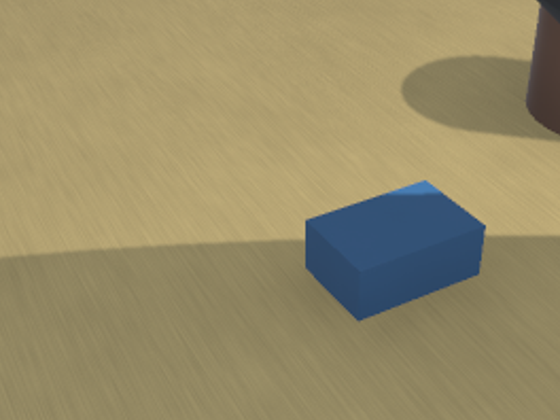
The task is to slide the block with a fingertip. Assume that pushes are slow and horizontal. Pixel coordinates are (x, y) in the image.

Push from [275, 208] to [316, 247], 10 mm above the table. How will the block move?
It slides, and turns counterclockwise by about 20° (seen from above).
